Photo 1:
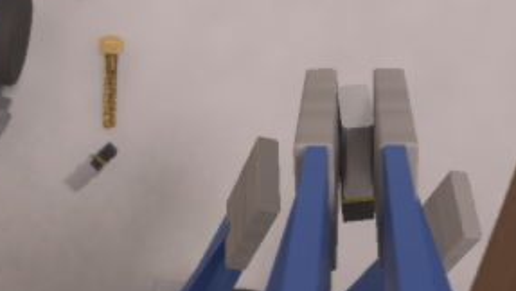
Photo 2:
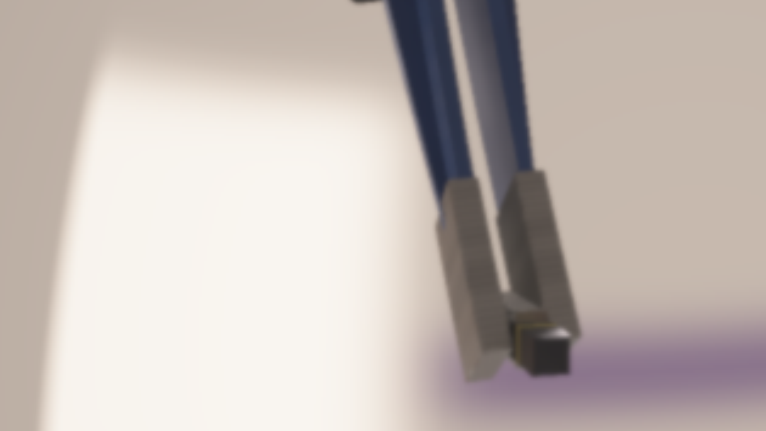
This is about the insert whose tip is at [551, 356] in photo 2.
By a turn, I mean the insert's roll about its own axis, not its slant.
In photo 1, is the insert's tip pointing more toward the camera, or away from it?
away
